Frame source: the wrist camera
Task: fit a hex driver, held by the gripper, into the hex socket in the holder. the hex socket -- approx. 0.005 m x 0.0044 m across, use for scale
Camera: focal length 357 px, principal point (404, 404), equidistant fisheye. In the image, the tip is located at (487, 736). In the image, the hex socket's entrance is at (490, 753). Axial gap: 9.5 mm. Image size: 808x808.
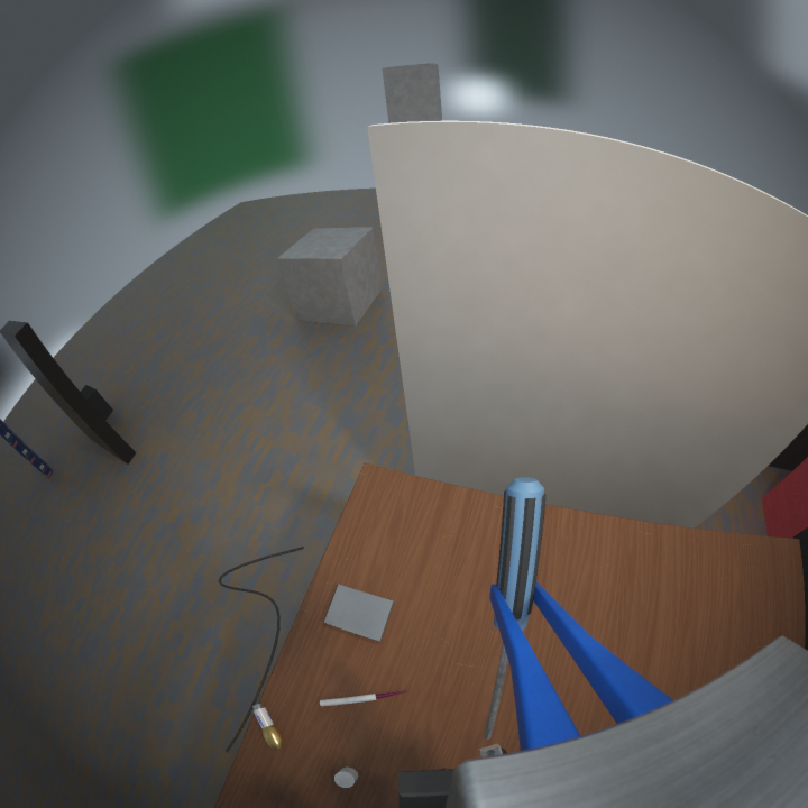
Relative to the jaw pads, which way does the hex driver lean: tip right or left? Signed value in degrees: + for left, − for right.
0

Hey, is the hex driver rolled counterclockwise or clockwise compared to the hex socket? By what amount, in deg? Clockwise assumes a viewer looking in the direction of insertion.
Hard to tell from this view: probably between 10 degrees clockwise and 31 degrees counterclockwise. I'd look again from closer, or from another side.
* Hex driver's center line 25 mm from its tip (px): (493, 709)

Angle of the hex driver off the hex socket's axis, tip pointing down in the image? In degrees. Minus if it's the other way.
16

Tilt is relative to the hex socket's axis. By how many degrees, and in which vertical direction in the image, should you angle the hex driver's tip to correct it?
16° up
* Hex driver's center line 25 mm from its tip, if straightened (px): (472, 725)

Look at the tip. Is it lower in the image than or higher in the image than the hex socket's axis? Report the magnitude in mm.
7.8 mm higher

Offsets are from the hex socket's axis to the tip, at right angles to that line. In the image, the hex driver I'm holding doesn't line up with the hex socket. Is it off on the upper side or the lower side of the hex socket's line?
upper
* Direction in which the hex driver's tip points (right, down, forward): [-0.01, 1.00, 0.01]

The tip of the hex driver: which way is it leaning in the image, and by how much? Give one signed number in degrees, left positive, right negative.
25°

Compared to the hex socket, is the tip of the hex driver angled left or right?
Left.
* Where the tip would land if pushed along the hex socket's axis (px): (491, 740)
